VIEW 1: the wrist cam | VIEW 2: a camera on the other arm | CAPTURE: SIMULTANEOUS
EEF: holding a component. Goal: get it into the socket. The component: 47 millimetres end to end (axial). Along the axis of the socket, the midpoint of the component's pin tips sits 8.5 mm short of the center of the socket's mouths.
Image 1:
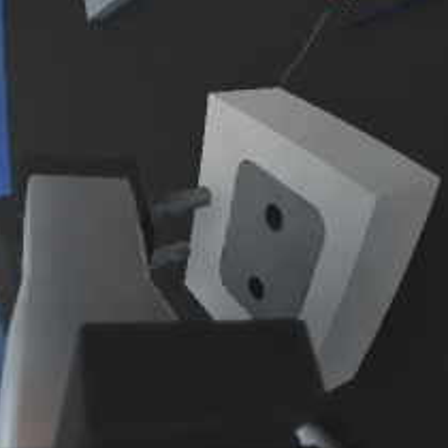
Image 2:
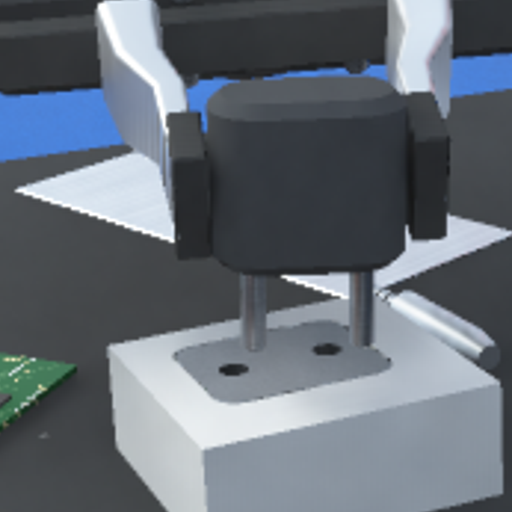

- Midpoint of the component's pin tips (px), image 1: (196, 223)
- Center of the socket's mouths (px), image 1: (264, 254)
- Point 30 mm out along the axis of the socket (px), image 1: (142, 291)
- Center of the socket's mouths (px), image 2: (280, 359)
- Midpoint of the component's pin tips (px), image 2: (307, 346)
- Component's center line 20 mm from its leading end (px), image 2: (306, 239)
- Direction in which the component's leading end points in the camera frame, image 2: [0.05, 0.96, 0.28]
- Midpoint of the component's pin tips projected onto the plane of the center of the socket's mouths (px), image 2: (309, 390)
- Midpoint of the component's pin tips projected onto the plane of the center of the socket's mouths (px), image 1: (227, 216)

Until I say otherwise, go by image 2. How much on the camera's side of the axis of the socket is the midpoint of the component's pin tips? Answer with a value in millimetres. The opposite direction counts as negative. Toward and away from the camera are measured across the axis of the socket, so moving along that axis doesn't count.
14

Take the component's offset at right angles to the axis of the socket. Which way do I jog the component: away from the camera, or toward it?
away

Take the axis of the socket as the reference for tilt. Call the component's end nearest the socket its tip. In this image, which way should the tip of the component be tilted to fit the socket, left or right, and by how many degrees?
Right, 2 degrees

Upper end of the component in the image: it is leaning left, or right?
right

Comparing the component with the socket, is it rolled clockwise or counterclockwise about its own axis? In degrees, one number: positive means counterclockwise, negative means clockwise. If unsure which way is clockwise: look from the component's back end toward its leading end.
-18

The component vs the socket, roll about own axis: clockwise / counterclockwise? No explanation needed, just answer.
Clockwise
